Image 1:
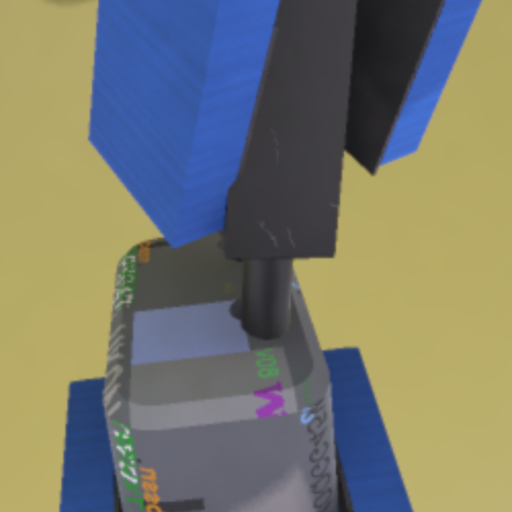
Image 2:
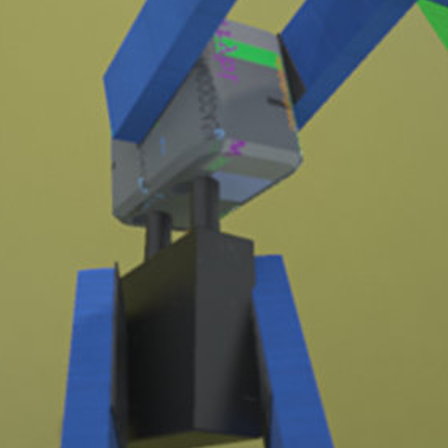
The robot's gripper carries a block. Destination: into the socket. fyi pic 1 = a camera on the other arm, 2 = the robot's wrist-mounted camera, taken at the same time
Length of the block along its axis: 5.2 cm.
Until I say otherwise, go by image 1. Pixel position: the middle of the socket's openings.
(245,272)
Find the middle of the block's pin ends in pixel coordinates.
(253,288)
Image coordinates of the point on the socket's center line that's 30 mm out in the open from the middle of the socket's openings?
(228,102)
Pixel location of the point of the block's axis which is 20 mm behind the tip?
(259,168)
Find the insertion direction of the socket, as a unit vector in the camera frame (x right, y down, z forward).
[0.12, 0.94, 0.32]
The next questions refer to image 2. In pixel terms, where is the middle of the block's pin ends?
(181,199)
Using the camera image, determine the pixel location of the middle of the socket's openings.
(163,204)
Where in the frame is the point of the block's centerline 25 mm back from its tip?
(177,303)
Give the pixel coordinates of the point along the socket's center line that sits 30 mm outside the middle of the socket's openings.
(172,326)
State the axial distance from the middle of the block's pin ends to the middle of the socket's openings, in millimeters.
2 mm
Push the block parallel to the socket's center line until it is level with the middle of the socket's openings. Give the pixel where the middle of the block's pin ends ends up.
(180,190)
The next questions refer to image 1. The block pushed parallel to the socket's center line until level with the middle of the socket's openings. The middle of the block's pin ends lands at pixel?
(255,301)
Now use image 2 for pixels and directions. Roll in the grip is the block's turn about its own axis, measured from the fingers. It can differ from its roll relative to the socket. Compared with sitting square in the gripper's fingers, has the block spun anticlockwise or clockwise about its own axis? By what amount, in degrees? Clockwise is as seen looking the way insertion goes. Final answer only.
clockwise, 31°
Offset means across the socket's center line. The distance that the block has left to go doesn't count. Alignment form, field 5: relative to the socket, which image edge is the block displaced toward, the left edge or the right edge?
Right edge
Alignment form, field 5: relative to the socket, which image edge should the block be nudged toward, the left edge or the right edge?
Left edge
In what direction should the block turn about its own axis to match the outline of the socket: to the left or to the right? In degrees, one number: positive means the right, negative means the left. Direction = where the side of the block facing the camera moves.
1
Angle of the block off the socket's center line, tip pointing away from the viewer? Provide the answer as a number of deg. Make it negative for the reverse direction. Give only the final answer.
4
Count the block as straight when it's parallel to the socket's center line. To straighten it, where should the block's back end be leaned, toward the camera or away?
It should be leaned away from the camera.
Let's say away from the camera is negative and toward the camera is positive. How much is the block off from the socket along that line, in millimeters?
+8 mm
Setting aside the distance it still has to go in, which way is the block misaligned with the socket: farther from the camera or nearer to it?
Nearer
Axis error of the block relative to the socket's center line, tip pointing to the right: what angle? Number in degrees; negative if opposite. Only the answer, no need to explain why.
6
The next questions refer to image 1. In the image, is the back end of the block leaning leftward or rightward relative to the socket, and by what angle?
Rightward, 7°
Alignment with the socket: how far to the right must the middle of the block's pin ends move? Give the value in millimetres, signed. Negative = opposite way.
-1
